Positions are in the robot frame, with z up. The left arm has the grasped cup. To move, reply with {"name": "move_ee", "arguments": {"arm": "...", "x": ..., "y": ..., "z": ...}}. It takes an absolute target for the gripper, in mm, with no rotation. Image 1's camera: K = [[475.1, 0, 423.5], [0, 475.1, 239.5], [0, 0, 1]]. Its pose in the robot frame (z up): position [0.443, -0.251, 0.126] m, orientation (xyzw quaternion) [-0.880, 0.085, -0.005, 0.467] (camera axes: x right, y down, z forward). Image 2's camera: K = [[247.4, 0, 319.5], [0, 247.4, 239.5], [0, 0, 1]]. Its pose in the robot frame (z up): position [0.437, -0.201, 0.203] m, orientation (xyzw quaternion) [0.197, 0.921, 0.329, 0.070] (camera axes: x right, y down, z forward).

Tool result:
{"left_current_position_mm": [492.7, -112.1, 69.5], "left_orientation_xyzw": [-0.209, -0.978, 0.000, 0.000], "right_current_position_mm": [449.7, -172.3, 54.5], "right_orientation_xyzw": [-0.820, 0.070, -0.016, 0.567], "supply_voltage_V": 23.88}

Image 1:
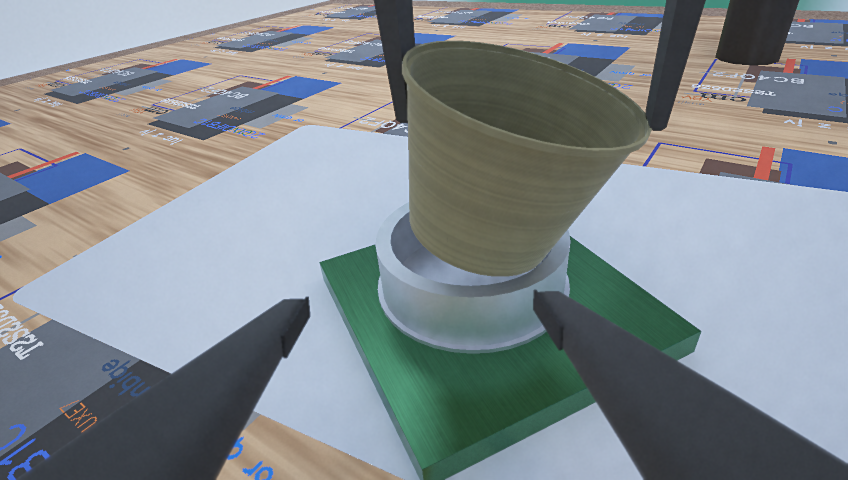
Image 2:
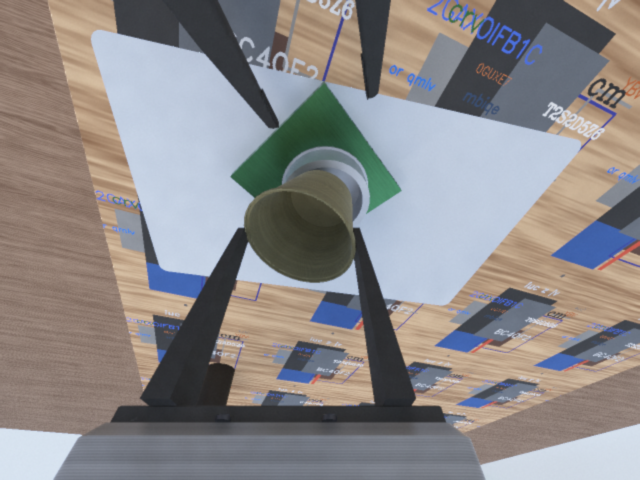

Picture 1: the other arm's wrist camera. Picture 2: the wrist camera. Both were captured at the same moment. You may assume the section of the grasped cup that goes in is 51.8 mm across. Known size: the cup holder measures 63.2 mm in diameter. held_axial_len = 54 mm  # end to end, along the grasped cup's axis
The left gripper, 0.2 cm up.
{"name": "move_ee", "arguments": {"arm": "left", "x": 492.7, "y": -112.1, "z": 71.5}}

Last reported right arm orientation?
[-0.820, 0.070, -0.016, 0.567]
